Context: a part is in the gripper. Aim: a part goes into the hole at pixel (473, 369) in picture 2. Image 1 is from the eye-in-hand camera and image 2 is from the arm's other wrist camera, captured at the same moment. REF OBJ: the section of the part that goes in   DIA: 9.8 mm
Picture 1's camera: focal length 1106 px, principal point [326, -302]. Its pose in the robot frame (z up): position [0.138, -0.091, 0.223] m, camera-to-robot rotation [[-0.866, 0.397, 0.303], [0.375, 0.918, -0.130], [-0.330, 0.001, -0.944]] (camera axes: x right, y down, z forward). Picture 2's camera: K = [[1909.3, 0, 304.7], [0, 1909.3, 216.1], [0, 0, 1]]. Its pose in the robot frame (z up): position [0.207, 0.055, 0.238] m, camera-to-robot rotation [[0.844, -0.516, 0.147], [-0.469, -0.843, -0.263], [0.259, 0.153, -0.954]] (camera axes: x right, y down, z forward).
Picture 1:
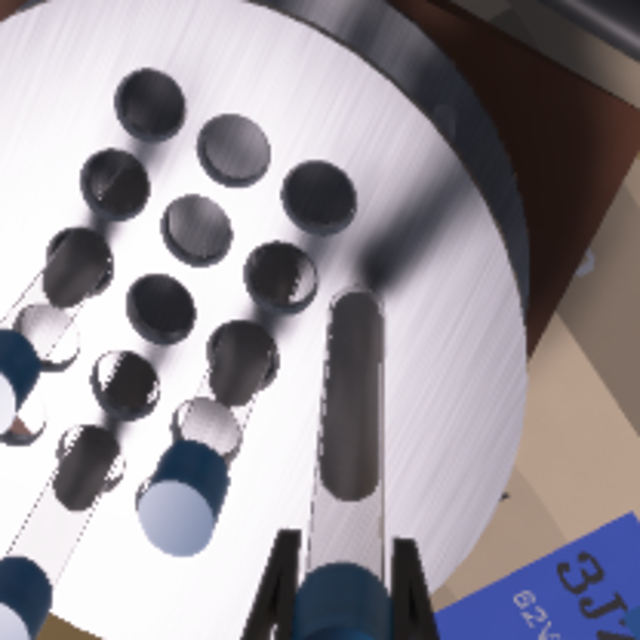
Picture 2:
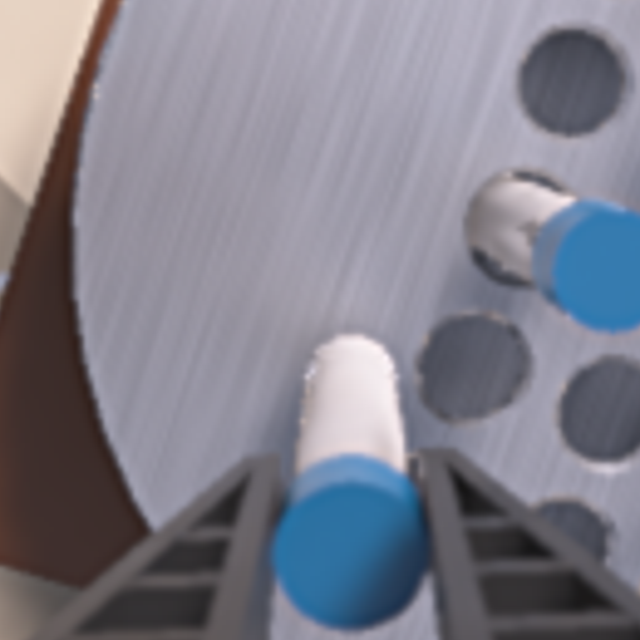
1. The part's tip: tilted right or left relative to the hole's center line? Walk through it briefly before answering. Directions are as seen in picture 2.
Tip at [350, 378]
50 mm back along its center line: [351, 499]
If it were straight, that would be at [433, 491]
The difference has a component of 81.0 px left
At about 11.76 px/mm, that's 81.0 / 11.76 = 6.9 mm
Its rear end leans asin(6.9 / 50) = 8° that way, so its tip points right
Answer: right

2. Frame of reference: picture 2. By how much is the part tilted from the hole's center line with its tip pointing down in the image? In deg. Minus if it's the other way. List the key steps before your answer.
Tip at [350, 378]
50 mm back along its center line: [351, 499]
If it were straight, that would be at [433, 491]
The difference has a component of 7.2 px down in the image
At about 11.64 px/mm, that's 7.2 / 11.64 = 0.6 mm
Its rear end leans asin(0.6 / 50) = 1° that way, so its tip points up in the image
Answer: -1

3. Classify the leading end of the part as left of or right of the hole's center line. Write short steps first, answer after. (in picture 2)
Tip at [350, 378], hole at [473, 369]
Gap along the axis ≈ 4.2 mm
Pushed straight in, it lands at [345, 371]
Its miss has a component of 128.1 px left
Scale that way ≈ 8.77 px/mm
Offset = 128.1 / 8.77 = 14.6 mm
Answer: left

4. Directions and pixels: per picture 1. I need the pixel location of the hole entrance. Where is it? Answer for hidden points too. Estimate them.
[280, 278]

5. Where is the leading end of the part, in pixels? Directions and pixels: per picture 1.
[356, 309]

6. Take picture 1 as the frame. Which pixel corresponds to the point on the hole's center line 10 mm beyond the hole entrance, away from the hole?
[266, 312]

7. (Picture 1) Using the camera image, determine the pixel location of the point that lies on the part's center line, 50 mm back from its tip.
[345, 553]

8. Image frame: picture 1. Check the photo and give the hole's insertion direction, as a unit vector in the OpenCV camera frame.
[0.19, -0.07, 0.98]

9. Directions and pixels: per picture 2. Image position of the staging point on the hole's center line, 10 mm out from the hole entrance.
[492, 386]

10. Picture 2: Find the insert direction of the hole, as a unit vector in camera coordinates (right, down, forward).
[-0.11, -0.11, 0.99]

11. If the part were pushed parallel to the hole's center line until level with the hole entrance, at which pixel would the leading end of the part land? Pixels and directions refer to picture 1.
[360, 295]

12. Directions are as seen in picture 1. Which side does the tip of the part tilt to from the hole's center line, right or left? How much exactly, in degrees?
left, 8 degrees

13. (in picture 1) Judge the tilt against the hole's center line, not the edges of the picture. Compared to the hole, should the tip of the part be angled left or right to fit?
Right.

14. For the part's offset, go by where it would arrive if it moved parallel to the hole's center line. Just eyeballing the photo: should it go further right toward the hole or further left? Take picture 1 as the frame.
It should go further left.
